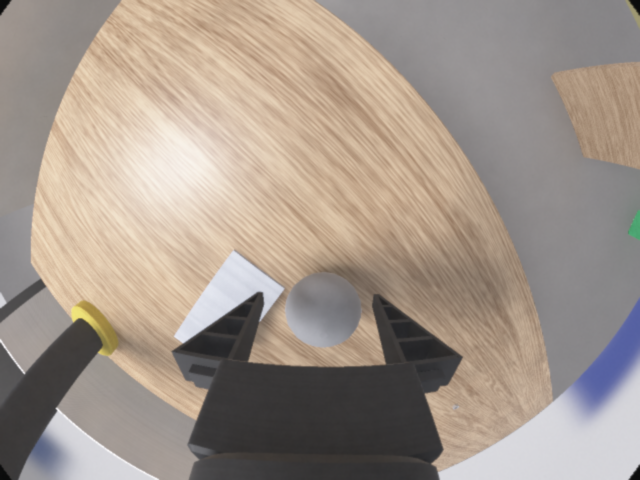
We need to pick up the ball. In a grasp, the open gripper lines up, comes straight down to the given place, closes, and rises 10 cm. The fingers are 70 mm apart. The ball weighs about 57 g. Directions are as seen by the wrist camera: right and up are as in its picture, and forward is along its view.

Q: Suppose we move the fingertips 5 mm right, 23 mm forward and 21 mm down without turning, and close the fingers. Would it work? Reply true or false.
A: true

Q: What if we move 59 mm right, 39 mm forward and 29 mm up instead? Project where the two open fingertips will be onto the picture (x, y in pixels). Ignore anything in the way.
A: [349, 250] and [431, 251]
